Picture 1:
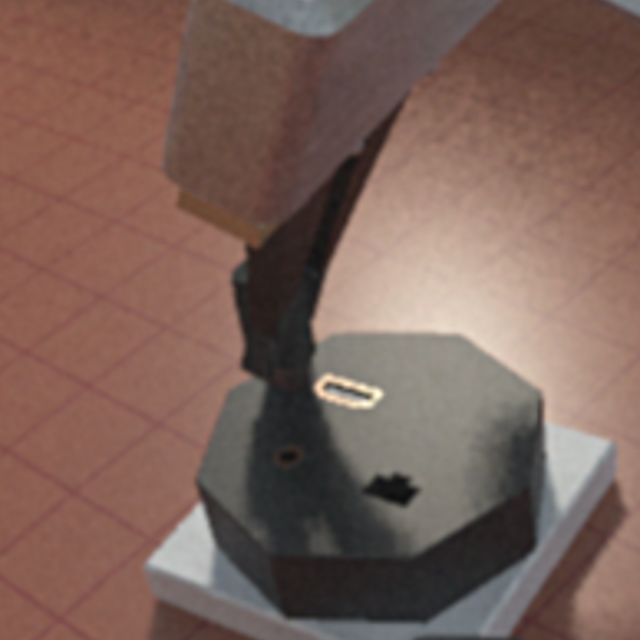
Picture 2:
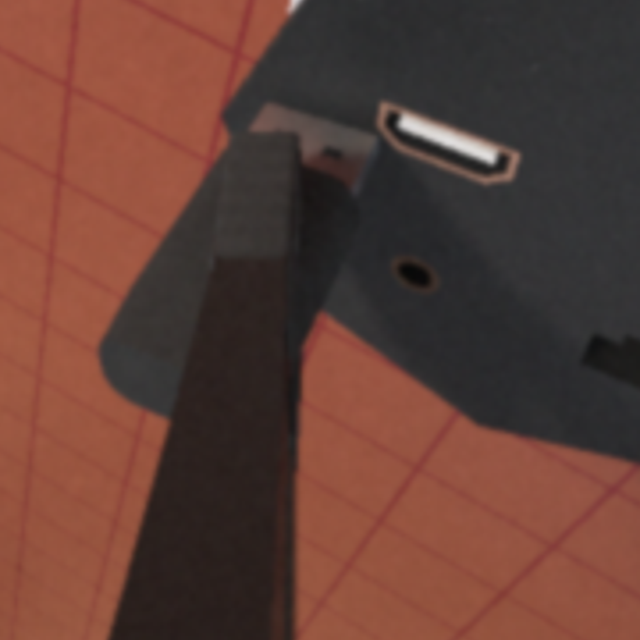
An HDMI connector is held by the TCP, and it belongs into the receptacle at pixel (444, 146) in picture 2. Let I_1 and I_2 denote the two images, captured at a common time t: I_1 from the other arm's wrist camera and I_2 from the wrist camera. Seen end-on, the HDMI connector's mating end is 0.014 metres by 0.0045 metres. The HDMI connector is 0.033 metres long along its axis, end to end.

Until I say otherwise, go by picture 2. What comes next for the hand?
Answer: Turn the HDMI connector 6° clockwise, as seen from its back end. Shift the HDMI connector 13.2 mm to the right and 6.5 mm nearer to the camera. Then slide it straight in.

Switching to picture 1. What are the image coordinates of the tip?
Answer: (288, 384)

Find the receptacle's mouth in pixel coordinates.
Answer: (346, 392)

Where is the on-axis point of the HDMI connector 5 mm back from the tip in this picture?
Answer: (285, 368)

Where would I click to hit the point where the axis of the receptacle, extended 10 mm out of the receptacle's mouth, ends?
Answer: (340, 359)

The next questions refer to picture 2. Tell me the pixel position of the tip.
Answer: (322, 131)

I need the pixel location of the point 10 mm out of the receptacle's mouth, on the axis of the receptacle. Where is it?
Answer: (415, 216)

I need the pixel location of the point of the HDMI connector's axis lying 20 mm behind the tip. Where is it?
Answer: (242, 273)

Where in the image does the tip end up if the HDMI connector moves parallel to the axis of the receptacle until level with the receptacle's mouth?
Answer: (326, 124)

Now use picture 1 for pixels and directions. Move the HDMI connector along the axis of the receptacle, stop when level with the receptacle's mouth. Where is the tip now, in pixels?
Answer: (289, 388)
